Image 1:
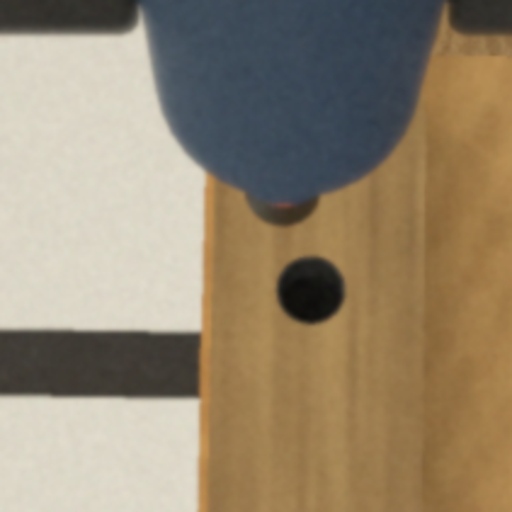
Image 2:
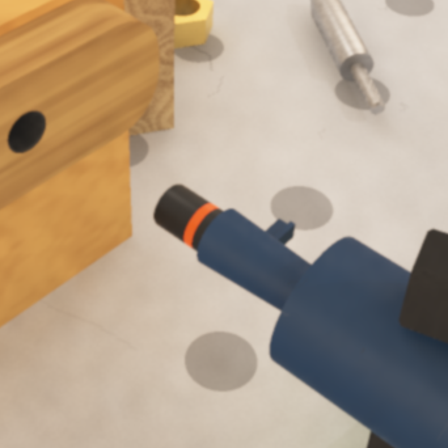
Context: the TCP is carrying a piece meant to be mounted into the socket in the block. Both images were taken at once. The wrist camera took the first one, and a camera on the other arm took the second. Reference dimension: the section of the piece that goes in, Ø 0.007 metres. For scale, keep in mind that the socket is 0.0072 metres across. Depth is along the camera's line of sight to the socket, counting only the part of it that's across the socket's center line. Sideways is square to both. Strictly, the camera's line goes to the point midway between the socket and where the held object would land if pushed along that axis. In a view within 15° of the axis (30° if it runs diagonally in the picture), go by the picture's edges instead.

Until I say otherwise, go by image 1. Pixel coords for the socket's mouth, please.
(310,290)
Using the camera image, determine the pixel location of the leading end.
(282,191)
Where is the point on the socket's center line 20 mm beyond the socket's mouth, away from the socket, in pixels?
(312,248)
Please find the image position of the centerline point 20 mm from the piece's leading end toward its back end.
(286,104)
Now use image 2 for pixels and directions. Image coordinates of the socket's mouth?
(27,132)
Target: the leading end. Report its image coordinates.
(168,203)
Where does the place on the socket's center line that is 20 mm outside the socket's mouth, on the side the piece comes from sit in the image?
(108,193)
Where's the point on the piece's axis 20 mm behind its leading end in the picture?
(277,275)
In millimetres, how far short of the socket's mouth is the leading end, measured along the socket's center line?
30.1 mm
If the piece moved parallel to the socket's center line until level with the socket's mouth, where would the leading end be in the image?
(39,110)
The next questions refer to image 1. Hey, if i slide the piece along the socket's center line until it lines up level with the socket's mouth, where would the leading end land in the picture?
(285,264)
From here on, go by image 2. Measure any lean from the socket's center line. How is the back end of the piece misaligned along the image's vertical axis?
Tilted up
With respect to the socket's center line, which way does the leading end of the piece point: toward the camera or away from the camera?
Toward
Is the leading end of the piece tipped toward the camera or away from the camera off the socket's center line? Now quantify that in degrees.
3 deg toward
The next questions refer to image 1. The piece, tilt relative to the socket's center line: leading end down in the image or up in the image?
Down
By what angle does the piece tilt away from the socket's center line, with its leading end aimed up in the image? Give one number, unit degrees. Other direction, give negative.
-4
